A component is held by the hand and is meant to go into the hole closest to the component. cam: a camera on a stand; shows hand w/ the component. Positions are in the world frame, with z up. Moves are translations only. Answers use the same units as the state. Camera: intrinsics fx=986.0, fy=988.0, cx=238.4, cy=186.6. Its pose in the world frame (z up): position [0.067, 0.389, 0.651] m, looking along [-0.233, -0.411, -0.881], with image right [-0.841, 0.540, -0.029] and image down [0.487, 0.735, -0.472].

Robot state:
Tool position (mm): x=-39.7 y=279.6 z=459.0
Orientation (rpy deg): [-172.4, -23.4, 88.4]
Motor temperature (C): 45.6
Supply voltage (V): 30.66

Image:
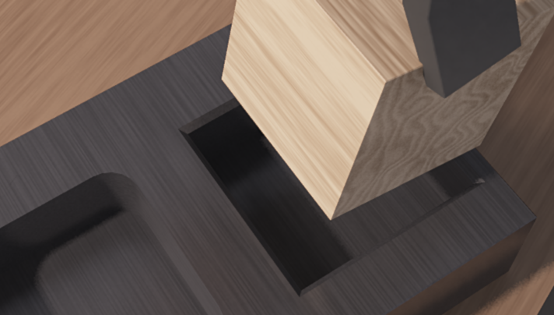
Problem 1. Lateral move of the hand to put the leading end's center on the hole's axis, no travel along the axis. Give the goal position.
x=-32.8 y=280.1 z=459.0
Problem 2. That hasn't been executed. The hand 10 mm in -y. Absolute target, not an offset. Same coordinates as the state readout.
x=-39.7 y=269.6 z=459.0
